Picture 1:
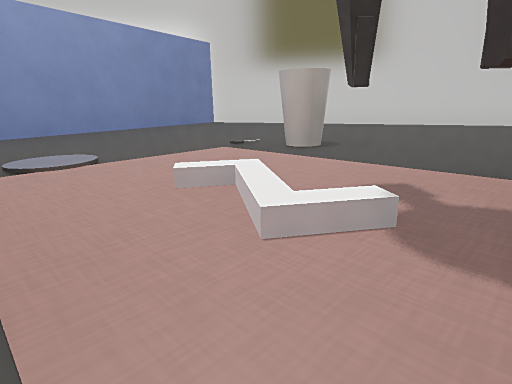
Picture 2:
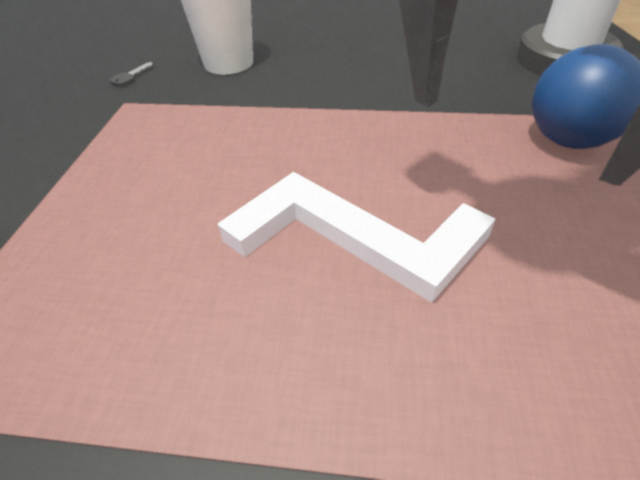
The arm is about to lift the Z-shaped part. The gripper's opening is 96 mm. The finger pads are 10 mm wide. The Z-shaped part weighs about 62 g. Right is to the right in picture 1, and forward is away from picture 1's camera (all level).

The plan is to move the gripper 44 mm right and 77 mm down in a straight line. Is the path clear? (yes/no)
no
